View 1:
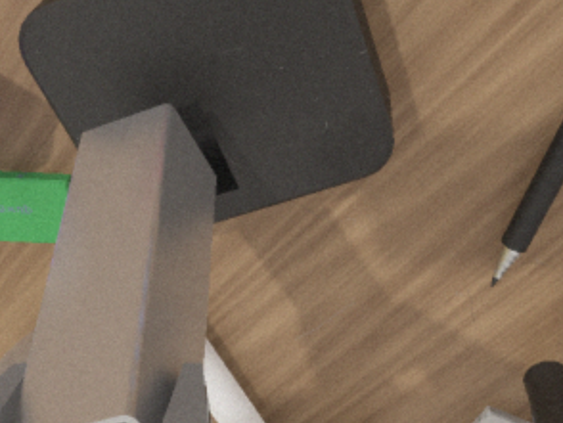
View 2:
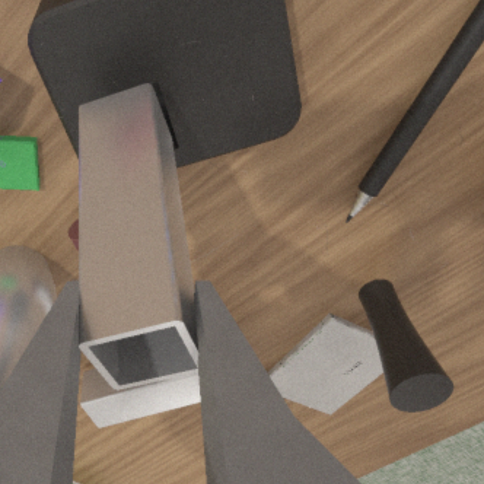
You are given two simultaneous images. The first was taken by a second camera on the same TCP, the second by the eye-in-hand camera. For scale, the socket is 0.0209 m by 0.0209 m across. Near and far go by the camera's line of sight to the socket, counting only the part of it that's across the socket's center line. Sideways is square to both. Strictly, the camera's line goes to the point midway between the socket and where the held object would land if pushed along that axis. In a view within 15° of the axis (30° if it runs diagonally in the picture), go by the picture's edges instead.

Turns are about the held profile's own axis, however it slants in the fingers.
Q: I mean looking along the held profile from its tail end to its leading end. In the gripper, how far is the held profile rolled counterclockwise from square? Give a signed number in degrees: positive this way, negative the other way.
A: +19

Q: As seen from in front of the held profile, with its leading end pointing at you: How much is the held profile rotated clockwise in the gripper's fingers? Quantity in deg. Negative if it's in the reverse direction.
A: +19

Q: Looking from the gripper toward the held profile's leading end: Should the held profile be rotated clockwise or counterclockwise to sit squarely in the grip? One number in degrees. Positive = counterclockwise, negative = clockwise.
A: -19

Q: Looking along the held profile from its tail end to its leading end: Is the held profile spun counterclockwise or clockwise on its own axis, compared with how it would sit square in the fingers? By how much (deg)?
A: 19° counterclockwise
